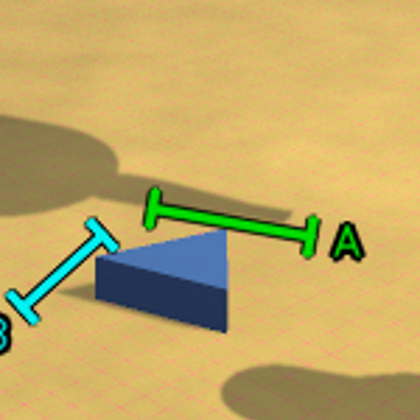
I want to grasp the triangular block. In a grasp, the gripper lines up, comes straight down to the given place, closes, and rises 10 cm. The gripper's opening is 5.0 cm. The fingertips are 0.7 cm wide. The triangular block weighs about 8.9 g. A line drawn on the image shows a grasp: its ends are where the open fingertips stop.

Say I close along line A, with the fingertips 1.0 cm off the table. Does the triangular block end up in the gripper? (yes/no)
no
